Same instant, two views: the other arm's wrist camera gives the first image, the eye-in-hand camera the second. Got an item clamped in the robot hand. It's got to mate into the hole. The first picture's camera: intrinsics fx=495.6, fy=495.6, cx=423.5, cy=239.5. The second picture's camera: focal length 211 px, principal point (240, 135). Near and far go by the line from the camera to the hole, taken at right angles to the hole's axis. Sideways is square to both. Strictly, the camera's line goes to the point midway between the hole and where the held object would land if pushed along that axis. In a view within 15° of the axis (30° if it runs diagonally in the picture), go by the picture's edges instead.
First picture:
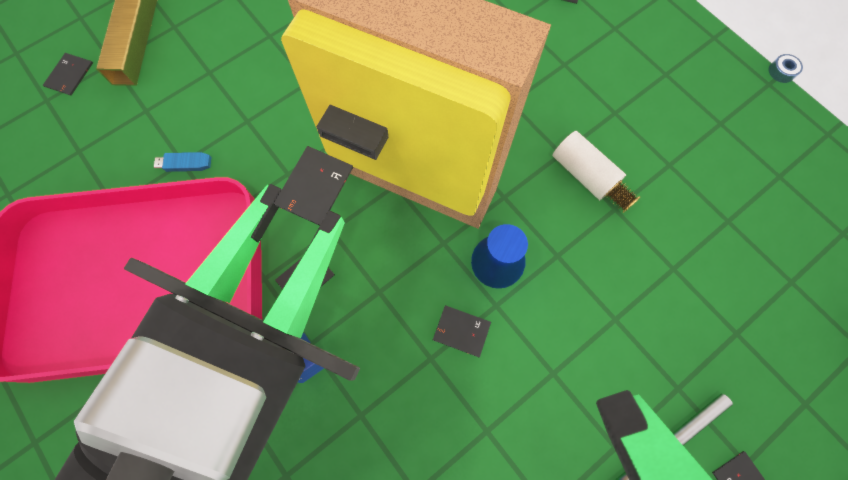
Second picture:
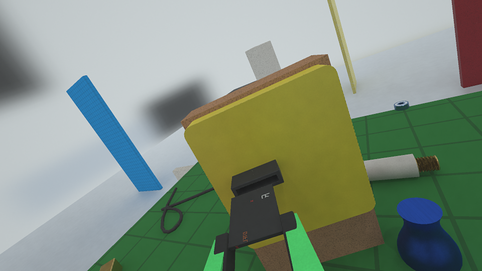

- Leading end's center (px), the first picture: (330, 156)
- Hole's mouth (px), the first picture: (346, 143)
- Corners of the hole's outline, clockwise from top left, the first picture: (321, 131), (370, 152), (371, 156), (322, 136)
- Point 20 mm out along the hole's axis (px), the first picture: (326, 178)
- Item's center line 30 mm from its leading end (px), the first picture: (299, 211)
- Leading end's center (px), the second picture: (251, 192)
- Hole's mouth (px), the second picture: (257, 185)
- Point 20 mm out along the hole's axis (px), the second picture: (259, 207)
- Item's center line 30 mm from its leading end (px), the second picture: (255, 237)
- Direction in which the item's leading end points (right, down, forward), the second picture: [0.00, -0.37, 0.93]
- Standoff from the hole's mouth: 10.4 mm
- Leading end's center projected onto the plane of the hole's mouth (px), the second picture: (251, 182)
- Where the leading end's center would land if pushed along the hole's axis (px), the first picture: (340, 138)
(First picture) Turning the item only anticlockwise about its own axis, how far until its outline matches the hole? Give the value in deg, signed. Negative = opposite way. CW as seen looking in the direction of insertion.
1.1
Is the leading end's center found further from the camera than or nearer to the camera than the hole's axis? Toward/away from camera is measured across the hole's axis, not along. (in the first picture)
Nearer
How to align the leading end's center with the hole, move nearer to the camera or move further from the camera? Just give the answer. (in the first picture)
Further
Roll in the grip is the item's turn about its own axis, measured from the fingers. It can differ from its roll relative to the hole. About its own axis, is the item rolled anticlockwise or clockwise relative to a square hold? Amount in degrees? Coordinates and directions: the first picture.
0.0 degrees
